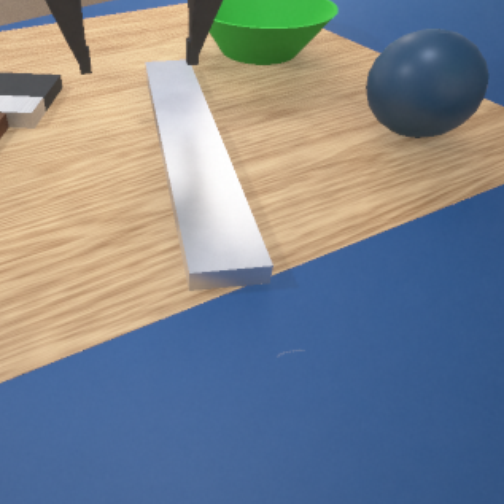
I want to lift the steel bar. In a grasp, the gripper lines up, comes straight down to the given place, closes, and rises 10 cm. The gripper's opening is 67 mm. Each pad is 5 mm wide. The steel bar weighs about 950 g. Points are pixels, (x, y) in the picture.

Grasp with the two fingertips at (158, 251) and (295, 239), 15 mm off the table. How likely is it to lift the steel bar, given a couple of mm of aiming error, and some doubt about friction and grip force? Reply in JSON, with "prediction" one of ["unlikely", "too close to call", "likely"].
{"prediction": "unlikely"}
